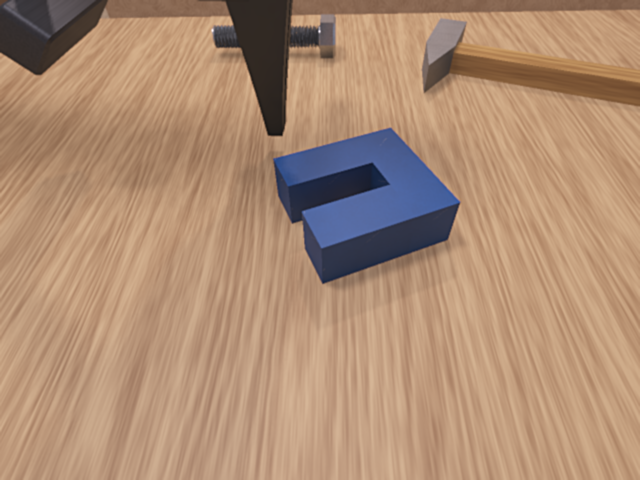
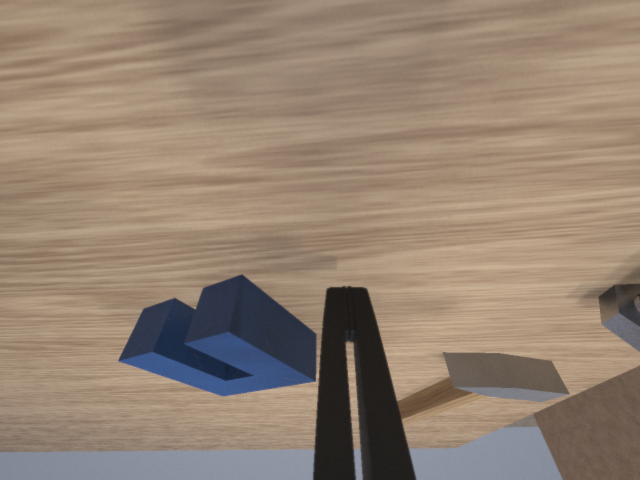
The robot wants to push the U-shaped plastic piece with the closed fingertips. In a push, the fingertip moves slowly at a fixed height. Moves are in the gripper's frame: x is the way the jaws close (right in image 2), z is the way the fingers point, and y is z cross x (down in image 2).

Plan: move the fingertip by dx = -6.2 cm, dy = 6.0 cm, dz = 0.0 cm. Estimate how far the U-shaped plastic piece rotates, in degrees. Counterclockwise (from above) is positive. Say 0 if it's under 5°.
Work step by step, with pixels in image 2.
The push goes from (345, 292) to (235, 347).
In image 2, it goes mostly left.
The center of mass is at (234, 347).
The push's line passes through the center of mass.
Pushing left, through the center of mass, slides it with almost no turn.
Answer: 0

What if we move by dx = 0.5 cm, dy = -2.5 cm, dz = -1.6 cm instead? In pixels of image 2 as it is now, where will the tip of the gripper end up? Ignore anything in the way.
(368, 294)

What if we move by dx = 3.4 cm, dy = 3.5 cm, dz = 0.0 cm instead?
(406, 327)
